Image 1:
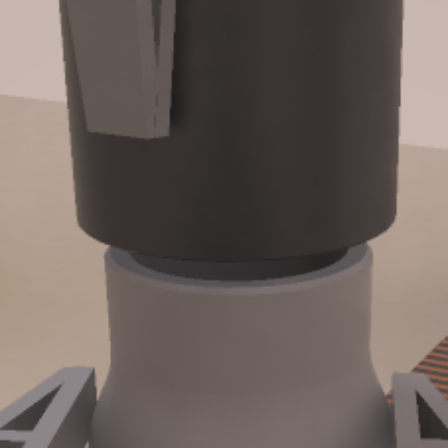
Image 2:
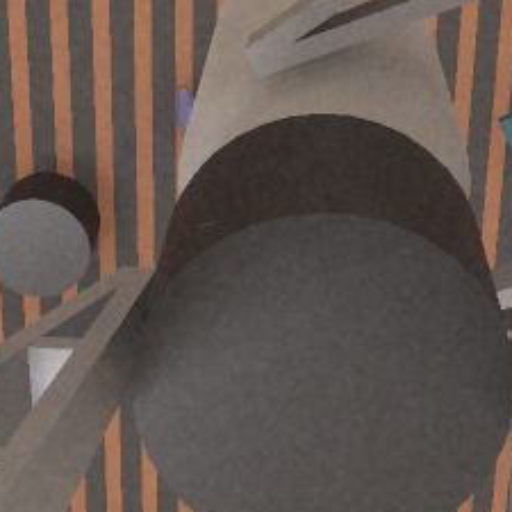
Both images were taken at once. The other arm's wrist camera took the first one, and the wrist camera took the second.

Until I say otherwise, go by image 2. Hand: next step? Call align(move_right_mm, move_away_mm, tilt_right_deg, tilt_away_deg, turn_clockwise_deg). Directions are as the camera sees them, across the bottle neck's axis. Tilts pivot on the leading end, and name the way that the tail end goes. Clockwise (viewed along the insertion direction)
align(0.2, -0.2, 0, 0, 0)
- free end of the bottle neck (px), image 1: [238, 246]
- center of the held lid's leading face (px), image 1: [237, 214]
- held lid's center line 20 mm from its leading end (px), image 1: [233, 30]
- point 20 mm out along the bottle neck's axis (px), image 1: [234, 65]
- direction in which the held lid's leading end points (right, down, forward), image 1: [0.00, 0.89, 0.45]
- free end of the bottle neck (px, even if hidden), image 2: [325, 255]
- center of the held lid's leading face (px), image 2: [324, 268]
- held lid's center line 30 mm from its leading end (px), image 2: [325, 386]
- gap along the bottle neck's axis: 4 mm
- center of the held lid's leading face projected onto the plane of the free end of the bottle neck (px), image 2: [324, 256]
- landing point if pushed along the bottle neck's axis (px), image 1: [238, 245]
